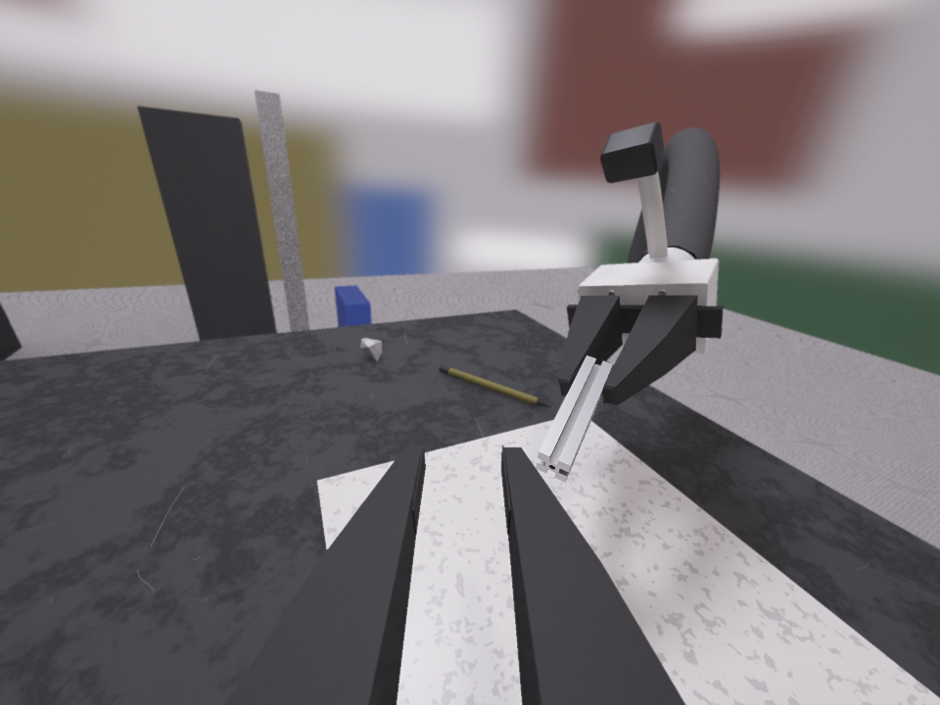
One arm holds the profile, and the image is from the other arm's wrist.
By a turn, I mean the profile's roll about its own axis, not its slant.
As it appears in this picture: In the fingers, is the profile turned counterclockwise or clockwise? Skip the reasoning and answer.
Clockwise
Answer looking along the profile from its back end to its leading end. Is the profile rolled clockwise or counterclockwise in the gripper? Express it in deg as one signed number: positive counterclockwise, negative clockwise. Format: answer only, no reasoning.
19
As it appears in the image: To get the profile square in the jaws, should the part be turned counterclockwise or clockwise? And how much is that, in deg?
19° counterclockwise
